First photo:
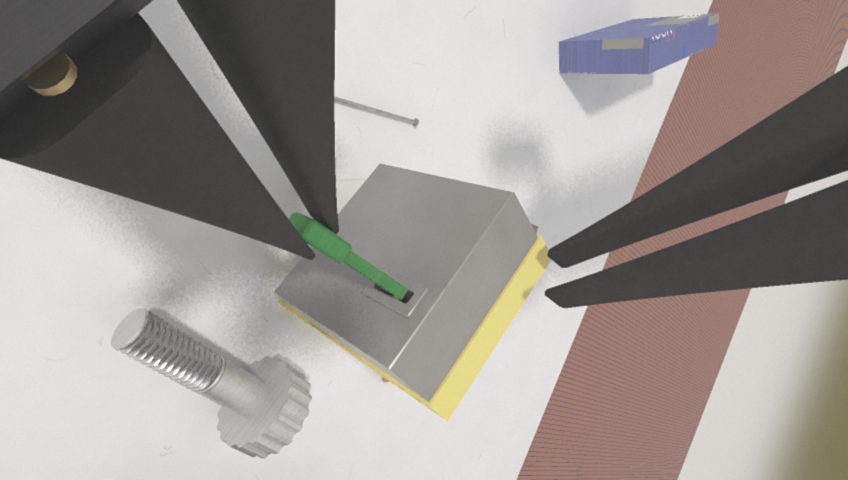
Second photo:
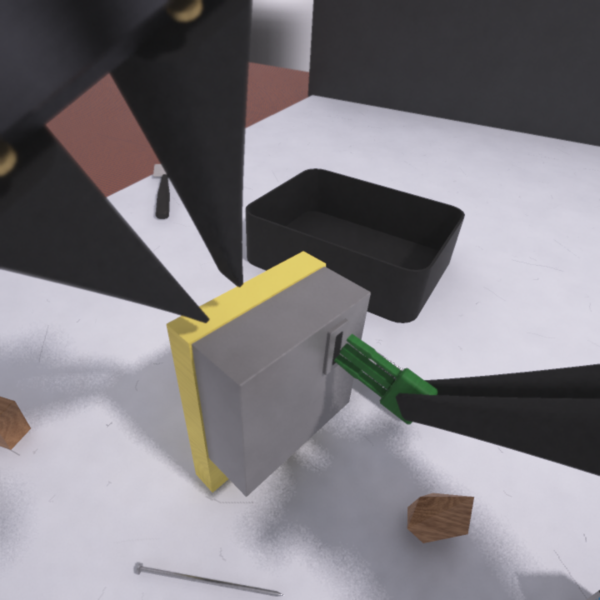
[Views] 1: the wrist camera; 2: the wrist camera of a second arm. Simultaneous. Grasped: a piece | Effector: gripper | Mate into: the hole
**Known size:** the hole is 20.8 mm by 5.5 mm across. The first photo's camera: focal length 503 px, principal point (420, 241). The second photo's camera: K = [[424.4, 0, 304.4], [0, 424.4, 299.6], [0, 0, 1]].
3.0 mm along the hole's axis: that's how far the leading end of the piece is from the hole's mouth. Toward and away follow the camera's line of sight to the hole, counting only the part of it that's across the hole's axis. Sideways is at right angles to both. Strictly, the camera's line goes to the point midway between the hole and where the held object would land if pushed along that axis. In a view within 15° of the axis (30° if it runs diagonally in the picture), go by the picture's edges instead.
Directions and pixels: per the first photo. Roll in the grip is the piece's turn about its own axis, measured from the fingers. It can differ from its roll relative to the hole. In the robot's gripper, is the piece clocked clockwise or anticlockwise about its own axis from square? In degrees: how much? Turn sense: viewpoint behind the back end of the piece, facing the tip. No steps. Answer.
Clockwise, 1°
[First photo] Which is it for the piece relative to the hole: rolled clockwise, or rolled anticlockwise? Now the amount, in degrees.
Clockwise, 5°
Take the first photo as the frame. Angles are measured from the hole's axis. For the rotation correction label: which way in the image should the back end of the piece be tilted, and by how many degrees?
Right, 11°
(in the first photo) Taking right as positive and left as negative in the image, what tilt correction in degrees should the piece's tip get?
-11°
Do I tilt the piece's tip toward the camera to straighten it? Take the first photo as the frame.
No.
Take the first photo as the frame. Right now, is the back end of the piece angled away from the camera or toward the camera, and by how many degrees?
Away from the camera, 12 degrees
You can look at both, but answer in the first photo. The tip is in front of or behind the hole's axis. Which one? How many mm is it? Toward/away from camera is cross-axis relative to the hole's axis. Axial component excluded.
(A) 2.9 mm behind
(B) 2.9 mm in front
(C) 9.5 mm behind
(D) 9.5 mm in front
B
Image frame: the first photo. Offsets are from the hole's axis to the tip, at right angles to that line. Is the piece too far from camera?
No
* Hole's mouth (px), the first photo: (393, 290)
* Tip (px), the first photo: (394, 288)
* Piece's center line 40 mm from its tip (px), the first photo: (310, 231)
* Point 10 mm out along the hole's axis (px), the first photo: (379, 275)
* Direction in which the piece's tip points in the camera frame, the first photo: [0.69, 0.53, 0.49]
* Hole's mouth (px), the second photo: (337, 348)
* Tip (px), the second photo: (342, 347)
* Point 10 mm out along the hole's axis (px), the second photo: (353, 359)
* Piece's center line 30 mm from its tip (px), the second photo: (395, 387)
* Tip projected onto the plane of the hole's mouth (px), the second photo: (338, 344)
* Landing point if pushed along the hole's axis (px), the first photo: (398, 292)
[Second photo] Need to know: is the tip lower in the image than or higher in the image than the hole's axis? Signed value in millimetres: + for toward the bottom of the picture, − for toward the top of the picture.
-1.9
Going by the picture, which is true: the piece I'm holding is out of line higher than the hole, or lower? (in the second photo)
higher
